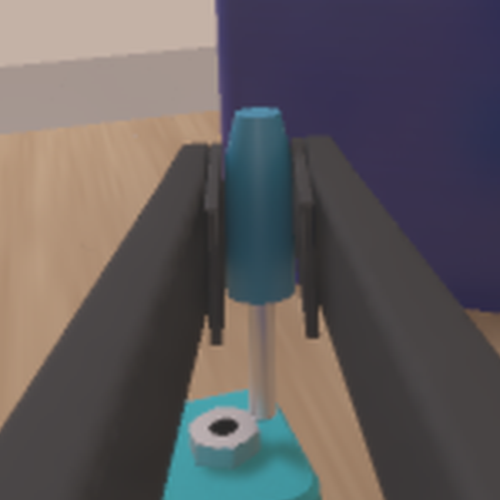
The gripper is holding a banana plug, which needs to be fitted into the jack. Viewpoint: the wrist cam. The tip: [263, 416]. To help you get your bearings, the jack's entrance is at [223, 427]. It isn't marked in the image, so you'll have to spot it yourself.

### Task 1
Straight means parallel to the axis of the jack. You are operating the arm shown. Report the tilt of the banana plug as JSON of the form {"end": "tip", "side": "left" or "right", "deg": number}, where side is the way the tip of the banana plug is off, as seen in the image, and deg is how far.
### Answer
{"end": "tip", "side": "left", "deg": 1.5}

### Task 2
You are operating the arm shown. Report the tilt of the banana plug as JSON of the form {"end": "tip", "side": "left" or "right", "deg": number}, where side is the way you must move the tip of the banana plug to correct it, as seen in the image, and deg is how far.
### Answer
{"end": "tip", "side": "right", "deg": 1.5}

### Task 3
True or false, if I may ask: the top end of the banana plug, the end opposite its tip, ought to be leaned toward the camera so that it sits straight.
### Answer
True

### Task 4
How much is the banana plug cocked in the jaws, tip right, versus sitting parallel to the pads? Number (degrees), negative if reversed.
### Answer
-1.4

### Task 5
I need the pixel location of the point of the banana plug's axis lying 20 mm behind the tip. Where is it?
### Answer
[260, 277]

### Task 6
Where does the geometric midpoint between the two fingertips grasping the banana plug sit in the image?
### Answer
[258, 196]

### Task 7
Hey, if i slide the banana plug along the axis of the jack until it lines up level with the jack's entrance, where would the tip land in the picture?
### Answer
[263, 418]

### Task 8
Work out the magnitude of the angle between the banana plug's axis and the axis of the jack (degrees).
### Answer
3.9
